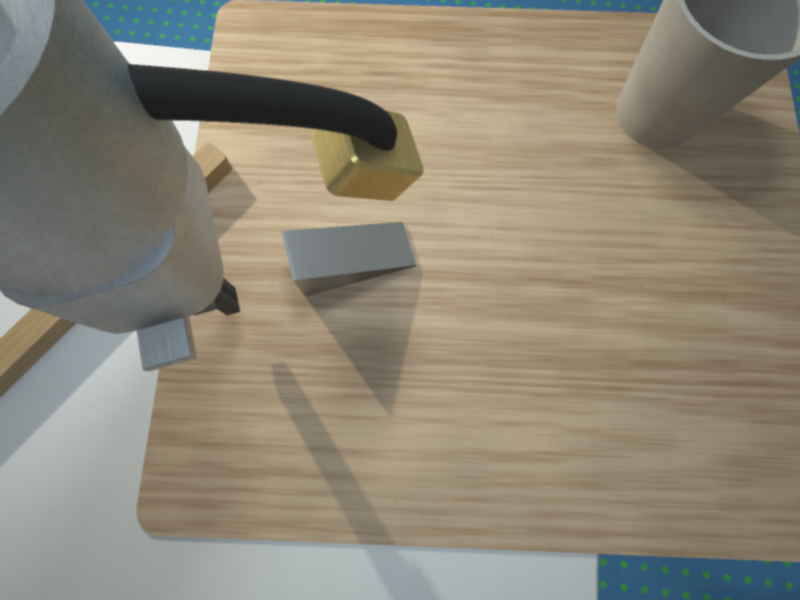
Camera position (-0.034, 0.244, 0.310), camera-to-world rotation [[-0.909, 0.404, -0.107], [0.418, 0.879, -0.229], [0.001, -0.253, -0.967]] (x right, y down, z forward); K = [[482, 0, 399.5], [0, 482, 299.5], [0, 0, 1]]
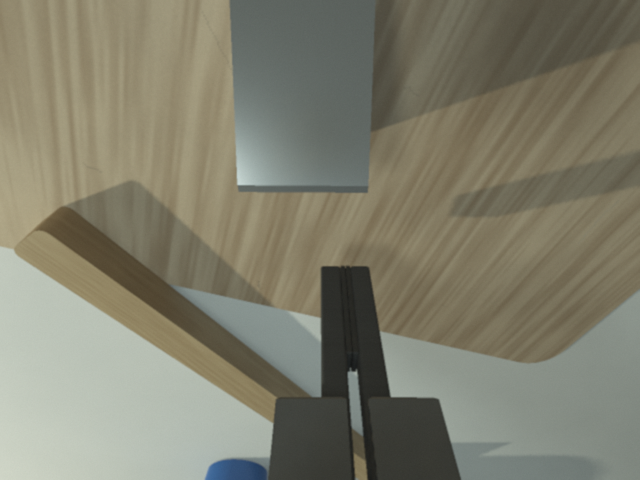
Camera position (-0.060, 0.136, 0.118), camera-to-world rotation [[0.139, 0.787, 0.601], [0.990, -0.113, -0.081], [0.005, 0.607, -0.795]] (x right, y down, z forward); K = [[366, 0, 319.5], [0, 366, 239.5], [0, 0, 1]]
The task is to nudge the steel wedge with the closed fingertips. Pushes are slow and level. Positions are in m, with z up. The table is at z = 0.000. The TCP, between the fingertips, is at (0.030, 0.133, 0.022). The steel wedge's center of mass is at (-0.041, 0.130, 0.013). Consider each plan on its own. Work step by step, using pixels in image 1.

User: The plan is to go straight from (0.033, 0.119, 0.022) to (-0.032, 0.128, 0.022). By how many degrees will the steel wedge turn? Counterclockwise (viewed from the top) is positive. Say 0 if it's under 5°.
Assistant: Center of mass: (336, 257)
Path: (218, 283) to (320, 255)
The line of the push goes through the center of mass.
That leaves almost no lever to turn it.
Answer: 0

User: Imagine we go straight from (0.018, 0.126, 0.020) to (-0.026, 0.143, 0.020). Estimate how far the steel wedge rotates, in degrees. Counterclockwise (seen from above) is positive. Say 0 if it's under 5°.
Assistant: Center of mass: (336, 257)
Path: (245, 284) to (321, 281)
Looking along the push, its line passes 0.018 m right of the center of mass.
Pushing on the right turns it counterclockwise.
Answer: 12

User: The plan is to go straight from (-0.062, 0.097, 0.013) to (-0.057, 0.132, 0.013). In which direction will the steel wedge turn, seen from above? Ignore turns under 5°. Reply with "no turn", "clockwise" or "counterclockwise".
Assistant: Center of mass: (336, 257)
Path: (346, 202) to (360, 250)
Looking along the push, its line passes 0.016 m left of the center of mass.
Pushing on the left turns it clockwise.
Answer: clockwise
